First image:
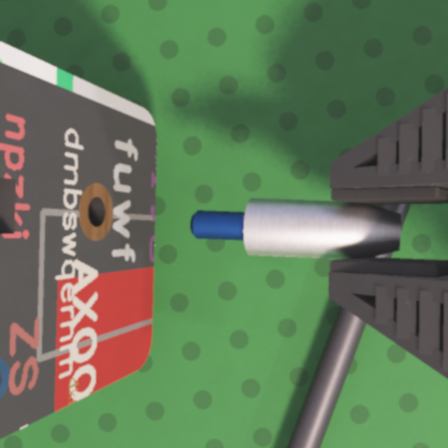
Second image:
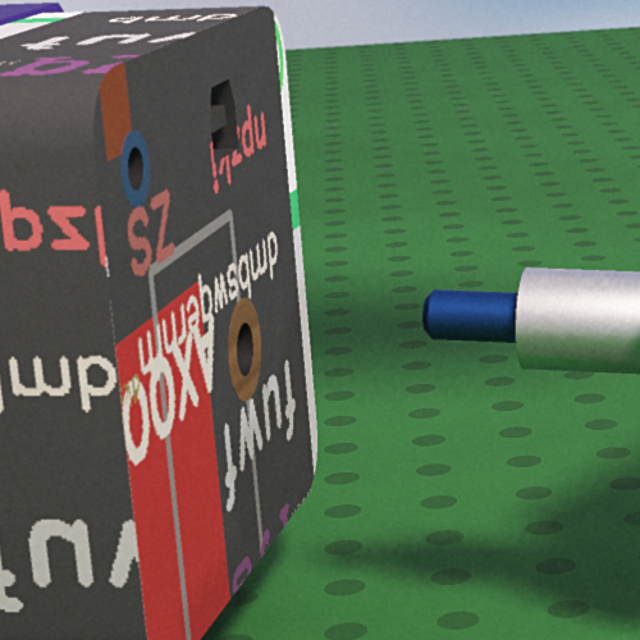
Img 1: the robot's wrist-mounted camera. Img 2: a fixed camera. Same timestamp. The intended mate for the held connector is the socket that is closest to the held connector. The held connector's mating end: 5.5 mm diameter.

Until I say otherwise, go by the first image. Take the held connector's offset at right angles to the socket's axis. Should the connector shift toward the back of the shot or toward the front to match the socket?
Toward the back

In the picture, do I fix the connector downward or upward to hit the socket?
Fix it upward in the picture.

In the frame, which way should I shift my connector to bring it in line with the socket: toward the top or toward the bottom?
top

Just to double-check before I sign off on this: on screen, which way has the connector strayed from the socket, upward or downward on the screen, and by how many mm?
Downward, 2 mm

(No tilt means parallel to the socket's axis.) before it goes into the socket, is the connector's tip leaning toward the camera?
yes

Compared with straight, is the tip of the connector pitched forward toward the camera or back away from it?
The tip is pitched forward toward the camera.
